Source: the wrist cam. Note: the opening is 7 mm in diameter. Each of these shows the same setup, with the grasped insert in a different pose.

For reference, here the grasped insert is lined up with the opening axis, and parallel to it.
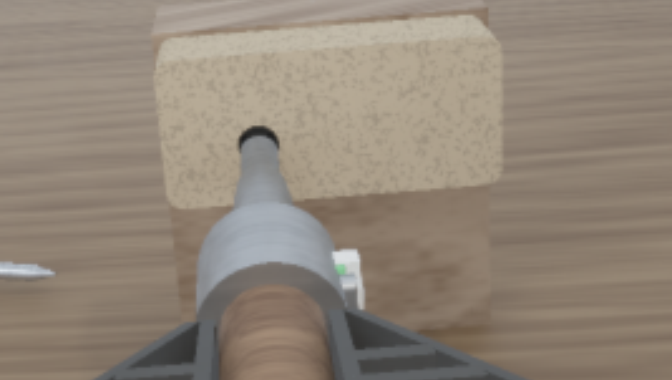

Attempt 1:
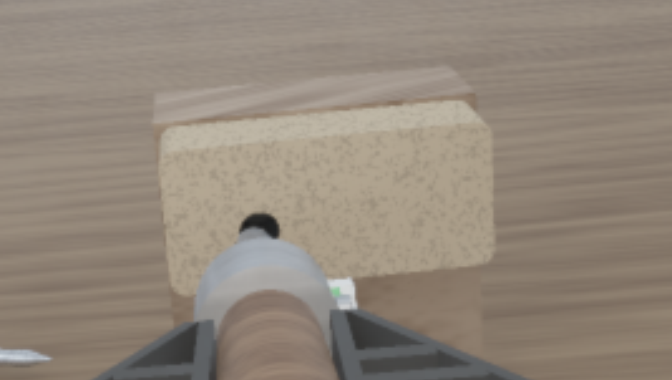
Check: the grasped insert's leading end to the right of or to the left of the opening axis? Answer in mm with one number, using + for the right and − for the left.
-1
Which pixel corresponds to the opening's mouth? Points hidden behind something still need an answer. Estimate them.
(259, 231)
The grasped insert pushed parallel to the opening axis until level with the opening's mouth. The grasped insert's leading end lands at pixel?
(251, 232)

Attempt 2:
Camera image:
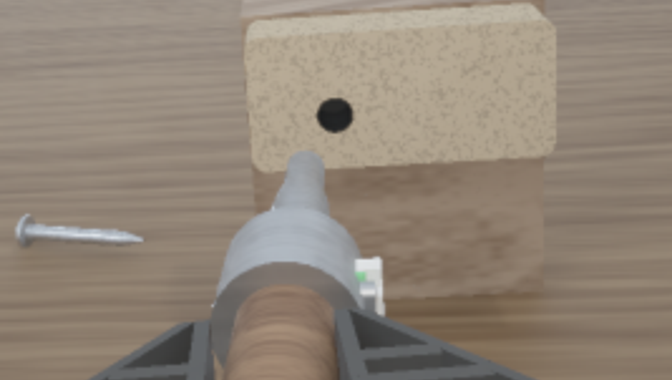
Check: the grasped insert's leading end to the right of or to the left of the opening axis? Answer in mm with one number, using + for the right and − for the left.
-6
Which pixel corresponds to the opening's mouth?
(335, 115)
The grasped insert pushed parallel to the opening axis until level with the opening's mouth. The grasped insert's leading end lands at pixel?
(303, 117)

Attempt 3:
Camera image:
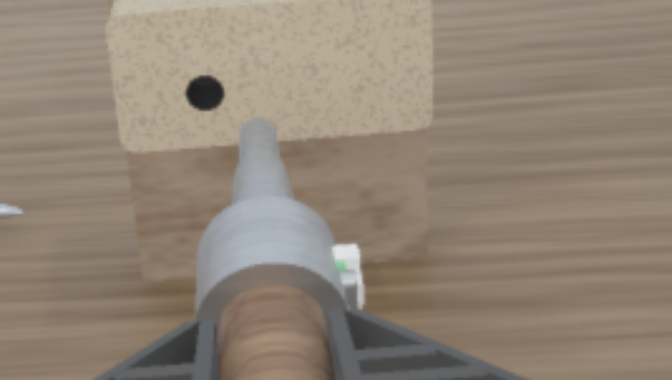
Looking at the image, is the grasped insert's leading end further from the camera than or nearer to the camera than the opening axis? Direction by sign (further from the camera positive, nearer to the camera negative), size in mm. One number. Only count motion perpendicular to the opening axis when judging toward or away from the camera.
0
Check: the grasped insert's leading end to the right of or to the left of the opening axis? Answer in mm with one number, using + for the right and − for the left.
9
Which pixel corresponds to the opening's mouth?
(205, 93)
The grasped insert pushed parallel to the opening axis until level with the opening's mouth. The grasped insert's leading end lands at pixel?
(254, 91)

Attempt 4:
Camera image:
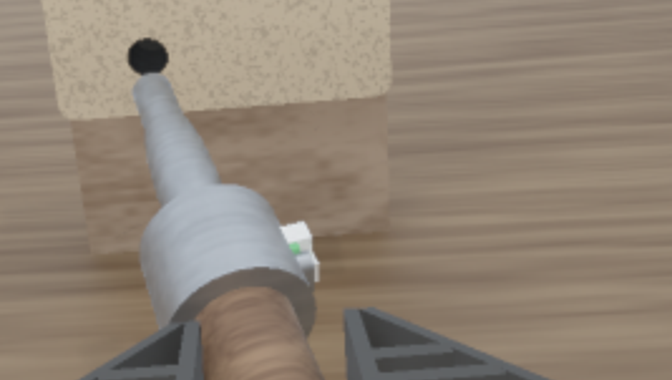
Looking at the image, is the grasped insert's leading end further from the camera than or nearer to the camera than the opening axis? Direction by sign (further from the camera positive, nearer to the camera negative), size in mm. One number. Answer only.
0
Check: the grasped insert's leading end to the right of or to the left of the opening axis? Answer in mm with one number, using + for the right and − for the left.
1
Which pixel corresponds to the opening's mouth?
(147, 57)
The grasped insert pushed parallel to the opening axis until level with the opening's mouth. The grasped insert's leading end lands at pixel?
(156, 56)

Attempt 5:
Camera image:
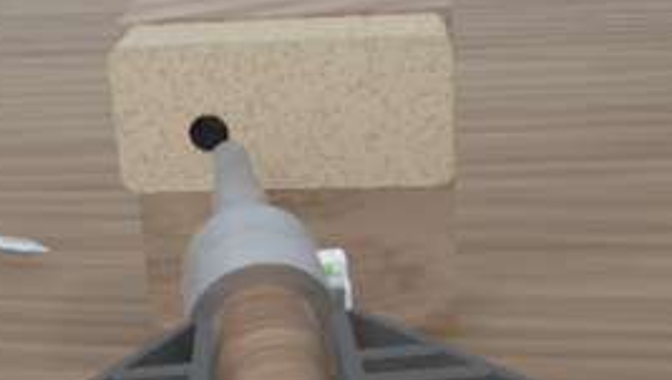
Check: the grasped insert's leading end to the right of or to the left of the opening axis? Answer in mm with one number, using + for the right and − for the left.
5
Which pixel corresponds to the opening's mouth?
(209, 133)
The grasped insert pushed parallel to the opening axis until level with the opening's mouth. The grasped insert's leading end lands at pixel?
(235, 141)

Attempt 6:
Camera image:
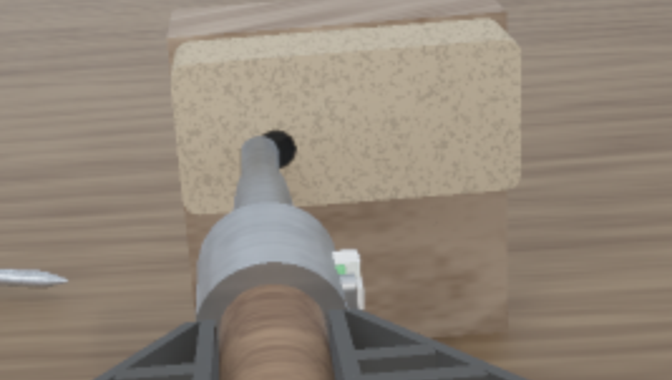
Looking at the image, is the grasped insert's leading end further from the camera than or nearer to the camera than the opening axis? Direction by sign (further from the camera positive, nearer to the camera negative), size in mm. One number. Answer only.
0
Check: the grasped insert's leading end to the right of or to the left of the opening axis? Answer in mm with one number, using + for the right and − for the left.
-3
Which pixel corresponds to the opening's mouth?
(275, 149)
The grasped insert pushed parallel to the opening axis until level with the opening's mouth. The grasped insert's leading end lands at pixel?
(258, 149)

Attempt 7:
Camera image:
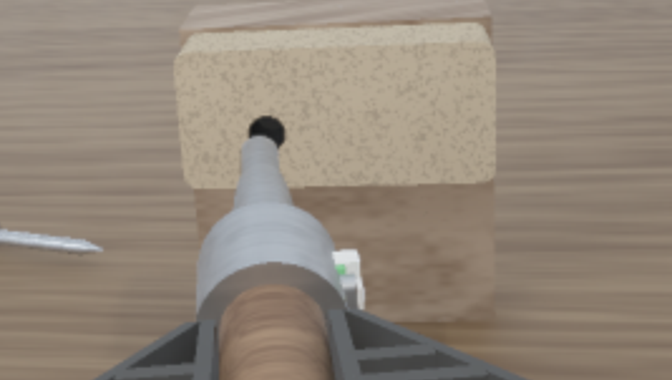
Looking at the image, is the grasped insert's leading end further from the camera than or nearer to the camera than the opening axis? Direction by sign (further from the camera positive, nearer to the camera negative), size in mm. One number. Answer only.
-4
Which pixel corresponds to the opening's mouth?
(266, 133)
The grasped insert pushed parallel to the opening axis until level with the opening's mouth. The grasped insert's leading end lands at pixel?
(269, 114)
